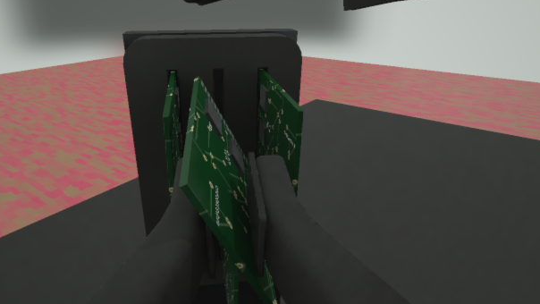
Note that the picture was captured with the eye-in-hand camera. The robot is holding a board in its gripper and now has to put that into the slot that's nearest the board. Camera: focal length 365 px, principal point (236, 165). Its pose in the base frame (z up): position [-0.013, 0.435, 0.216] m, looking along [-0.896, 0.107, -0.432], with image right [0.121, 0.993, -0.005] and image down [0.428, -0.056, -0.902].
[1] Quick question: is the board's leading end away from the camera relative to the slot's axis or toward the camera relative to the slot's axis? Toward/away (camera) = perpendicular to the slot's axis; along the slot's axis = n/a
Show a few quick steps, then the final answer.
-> Tip at (225, 127), slot at (219, 119)
Gap along the axis ≈ 29.4 mm
Pushed straight in, it lands at (218, 102)
Its miss has a component of 16.7 px toward the camera
Scale that way ≈ 2.42 px/mm
Offset = 16.7 / 2.42 = 6.9 mm
=> toward

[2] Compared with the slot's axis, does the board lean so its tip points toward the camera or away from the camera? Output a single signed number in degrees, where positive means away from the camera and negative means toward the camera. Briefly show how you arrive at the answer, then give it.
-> Tip at (225, 127)
50 mm back along its center line: (233, 229)
If it were straight, that would be at (249, 210)
The difference has a component of 14.8 px away from the camera
At about 4.09 px/mm, that's 14.8 / 4.09 = 3.6 mm
Its back end leans asin(3.6 / 50) = 4° that way, so its tip points toward the camera
=> -4

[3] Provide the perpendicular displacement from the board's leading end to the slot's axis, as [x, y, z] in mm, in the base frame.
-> [0.0, 0.3, -7.0]

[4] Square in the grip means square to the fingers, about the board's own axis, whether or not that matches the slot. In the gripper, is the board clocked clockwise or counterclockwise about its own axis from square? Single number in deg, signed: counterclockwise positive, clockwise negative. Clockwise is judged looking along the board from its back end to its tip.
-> +27

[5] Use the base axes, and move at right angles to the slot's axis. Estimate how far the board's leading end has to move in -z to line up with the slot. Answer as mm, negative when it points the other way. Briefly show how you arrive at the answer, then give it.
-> Move right ≈ -1.3 mm, along [0.00, 0.97, 0.23]
Move away from the camera ≈ 6.9 mm, along [0.00, 0.23, -0.97]
z: -1.3 × 0.23 + 6.9 × -0.97 = -7.0 mm
=> +7.0

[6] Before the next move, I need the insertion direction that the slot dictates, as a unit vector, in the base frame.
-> [-1.00, 0.00, 0.00]

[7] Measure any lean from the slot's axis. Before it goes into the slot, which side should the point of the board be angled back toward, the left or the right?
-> It should be angled back toward the left.

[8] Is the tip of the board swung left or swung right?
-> It's swung right.

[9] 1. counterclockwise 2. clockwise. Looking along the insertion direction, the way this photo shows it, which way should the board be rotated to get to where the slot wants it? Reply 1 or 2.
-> 2
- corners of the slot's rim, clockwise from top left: (214, 70), (223, 69), (224, 162), (216, 163)
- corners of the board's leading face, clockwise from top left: (194, 78), (199, 75), (252, 169), (248, 171)
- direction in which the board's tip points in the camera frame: [-0.05, -0.51, 0.86]
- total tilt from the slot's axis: 6°
